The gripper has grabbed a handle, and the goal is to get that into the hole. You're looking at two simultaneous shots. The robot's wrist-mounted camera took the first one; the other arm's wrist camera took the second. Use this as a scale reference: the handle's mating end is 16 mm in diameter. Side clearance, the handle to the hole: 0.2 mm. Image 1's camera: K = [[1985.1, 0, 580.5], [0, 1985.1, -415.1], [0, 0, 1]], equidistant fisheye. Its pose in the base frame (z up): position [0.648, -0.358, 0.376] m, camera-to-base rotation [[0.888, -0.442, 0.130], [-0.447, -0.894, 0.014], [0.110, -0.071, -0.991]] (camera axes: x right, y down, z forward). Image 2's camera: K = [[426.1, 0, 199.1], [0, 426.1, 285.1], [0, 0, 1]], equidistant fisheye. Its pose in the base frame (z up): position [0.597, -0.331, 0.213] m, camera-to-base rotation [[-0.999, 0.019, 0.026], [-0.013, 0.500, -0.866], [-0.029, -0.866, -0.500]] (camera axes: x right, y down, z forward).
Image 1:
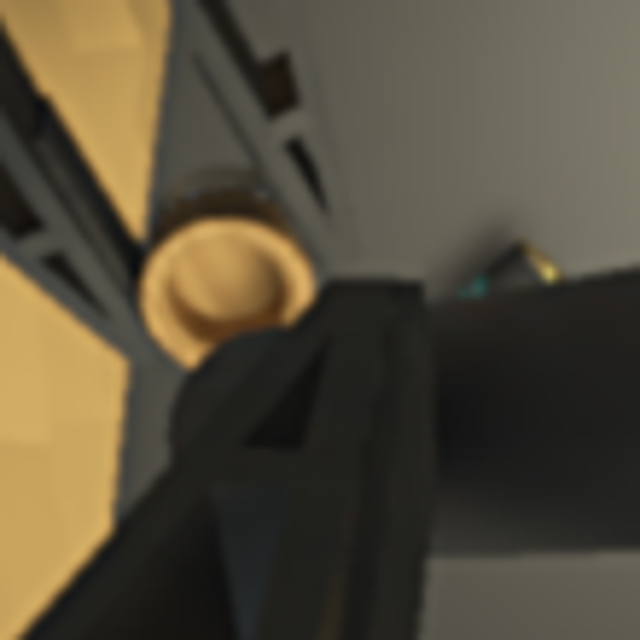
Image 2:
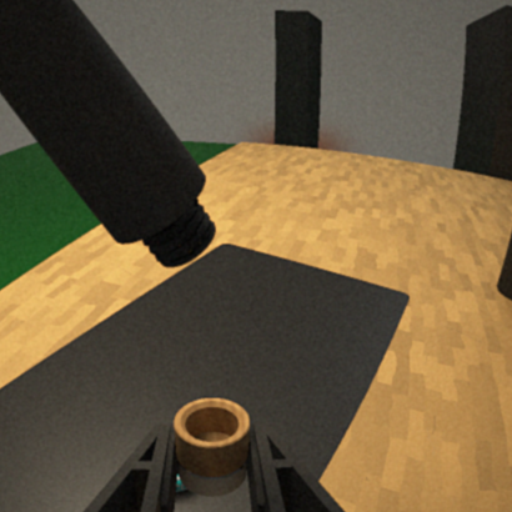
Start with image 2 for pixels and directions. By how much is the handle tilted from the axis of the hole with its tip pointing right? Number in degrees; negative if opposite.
30
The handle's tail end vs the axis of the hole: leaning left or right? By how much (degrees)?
30 degrees left
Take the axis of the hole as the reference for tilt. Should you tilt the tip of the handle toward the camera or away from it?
toward
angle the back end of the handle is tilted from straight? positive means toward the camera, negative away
+16°
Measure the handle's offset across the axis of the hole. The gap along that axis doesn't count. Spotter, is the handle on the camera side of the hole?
Yes
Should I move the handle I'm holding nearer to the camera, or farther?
I should move it farther.
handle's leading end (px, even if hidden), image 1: (244, 445)
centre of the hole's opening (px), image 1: (227, 299)
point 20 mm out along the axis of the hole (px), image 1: (226, 360)
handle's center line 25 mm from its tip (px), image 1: (327, 439)
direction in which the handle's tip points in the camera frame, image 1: [-0.47, 0.41, 0.78]
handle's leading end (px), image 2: (188, 244)
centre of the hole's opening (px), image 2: (211, 420)
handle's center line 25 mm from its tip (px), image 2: (123, 159)
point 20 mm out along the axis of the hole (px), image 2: (211, 365)
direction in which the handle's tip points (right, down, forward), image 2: [0.52, 0.66, 0.54]
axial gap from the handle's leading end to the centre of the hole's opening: 56.3 mm
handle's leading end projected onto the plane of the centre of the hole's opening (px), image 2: (195, 430)
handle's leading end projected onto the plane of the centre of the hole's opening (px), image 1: (242, 255)
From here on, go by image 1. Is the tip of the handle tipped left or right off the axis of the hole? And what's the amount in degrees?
18 degrees left
